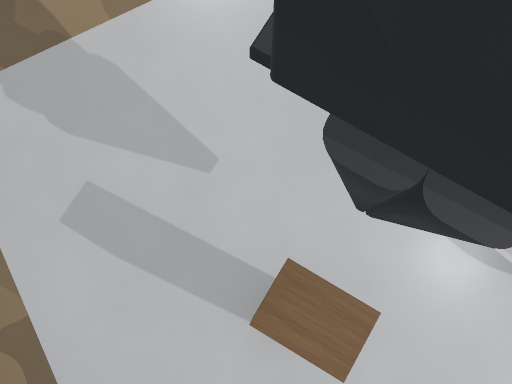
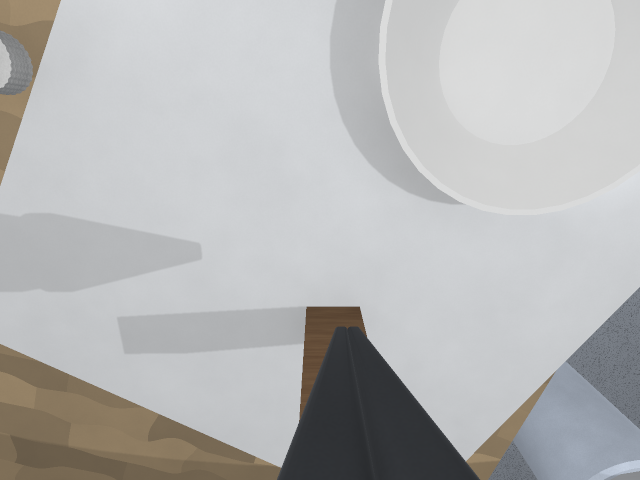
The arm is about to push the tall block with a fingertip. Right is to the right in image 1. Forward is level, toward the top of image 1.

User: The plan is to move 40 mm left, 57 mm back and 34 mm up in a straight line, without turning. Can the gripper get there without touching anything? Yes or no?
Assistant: No
